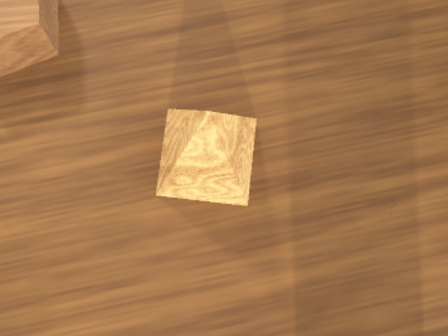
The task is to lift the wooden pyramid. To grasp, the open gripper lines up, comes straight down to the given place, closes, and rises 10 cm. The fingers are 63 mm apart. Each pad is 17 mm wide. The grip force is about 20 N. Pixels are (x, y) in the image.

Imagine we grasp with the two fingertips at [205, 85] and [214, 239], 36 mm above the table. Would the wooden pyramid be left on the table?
No
